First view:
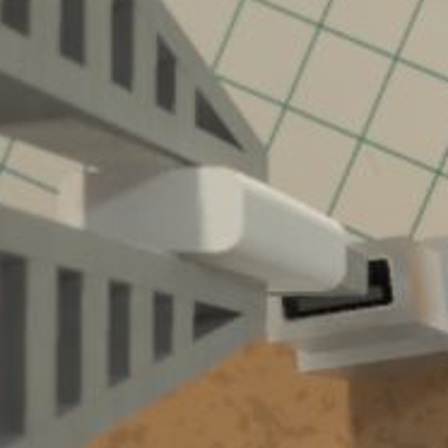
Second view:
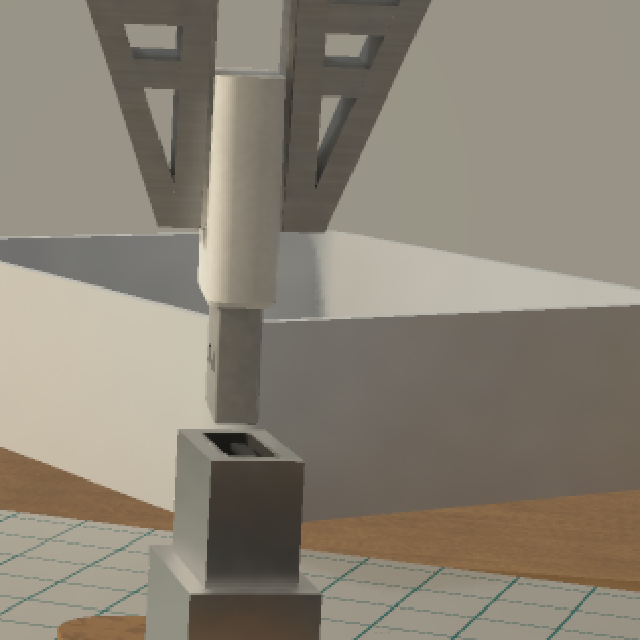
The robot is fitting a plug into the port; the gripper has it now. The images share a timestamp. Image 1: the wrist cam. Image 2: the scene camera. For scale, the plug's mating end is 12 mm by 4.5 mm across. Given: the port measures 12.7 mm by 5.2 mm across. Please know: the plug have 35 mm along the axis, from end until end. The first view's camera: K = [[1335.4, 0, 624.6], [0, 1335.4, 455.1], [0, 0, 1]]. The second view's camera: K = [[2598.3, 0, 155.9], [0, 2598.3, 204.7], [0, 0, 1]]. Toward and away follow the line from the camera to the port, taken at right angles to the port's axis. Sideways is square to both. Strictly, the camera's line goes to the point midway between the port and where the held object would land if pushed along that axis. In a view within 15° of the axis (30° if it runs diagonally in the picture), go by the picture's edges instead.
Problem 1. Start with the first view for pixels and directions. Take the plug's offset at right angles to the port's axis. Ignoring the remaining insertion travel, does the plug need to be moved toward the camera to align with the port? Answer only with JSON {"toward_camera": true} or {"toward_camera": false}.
{"toward_camera": true}
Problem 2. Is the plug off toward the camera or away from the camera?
away from the camera
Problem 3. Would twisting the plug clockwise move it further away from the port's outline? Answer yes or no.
Yes
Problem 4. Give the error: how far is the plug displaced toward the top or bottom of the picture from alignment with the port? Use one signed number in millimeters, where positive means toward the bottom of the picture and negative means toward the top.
-1 mm
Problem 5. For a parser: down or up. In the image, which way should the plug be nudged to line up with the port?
down
